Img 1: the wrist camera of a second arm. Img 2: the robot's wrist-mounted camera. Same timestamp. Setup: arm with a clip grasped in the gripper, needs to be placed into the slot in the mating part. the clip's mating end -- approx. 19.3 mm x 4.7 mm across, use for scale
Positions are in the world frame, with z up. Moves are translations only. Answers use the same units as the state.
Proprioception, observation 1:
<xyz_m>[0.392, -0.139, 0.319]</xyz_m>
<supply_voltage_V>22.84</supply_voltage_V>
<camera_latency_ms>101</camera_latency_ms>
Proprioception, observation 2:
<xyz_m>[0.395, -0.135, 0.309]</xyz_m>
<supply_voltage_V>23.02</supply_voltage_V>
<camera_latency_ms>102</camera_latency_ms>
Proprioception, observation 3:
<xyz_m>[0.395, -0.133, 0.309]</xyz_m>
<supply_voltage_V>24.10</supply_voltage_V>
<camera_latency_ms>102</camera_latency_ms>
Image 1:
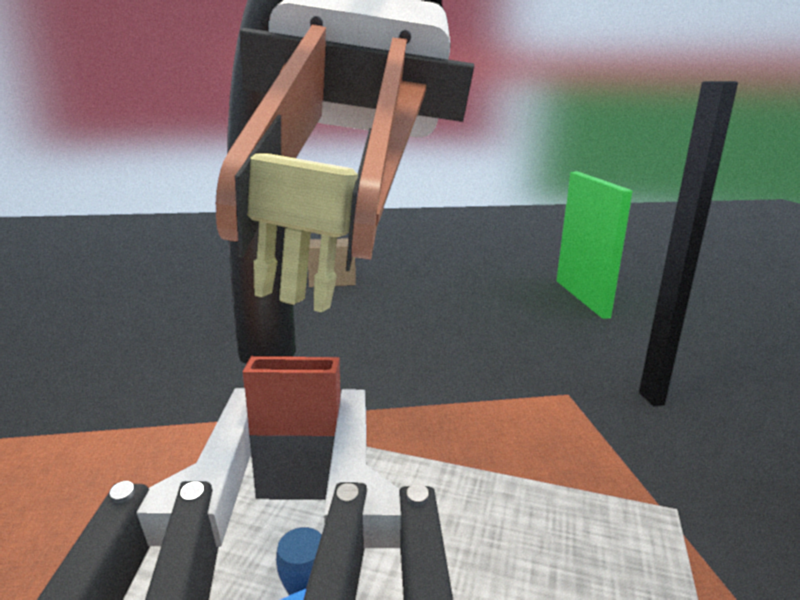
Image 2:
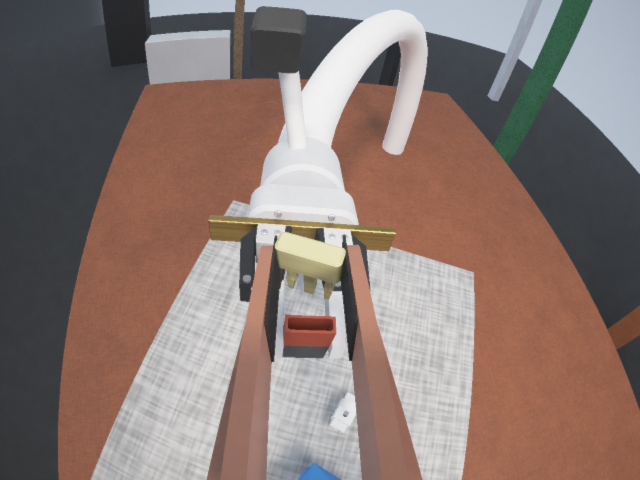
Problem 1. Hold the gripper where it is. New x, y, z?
[0.395, -0.133, 0.309]
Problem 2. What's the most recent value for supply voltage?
24.10 V
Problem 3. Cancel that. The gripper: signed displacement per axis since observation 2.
[0.000, 0.002, 0.000]
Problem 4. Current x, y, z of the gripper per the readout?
[0.395, -0.133, 0.309]
